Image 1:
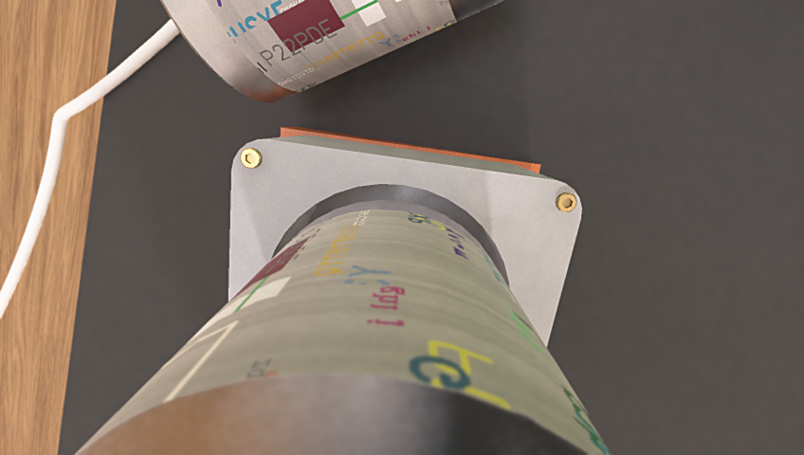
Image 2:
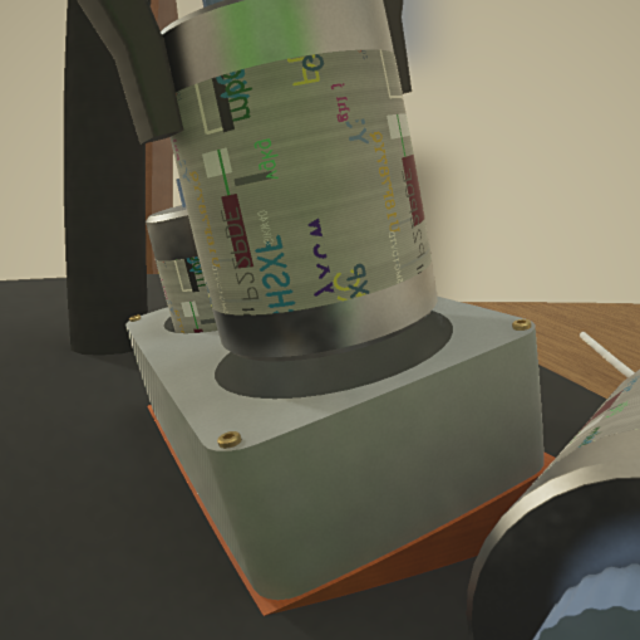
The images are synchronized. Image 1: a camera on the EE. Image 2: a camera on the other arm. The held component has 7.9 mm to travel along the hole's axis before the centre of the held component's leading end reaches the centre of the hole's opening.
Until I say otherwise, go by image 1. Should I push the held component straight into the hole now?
Yes. It's lined up and straight, so push it straight in.
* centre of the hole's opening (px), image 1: [387, 305]
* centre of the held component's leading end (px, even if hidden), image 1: [385, 313]
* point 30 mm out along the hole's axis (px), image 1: [380, 367]
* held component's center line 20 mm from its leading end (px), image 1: [380, 355]
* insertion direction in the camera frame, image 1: [0.01, -0.26, 0.97]
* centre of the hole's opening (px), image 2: [332, 344]
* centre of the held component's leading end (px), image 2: [329, 320]
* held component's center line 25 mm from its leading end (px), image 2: [312, 237]
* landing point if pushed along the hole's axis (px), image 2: [335, 345]
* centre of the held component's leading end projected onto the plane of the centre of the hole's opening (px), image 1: [387, 300]
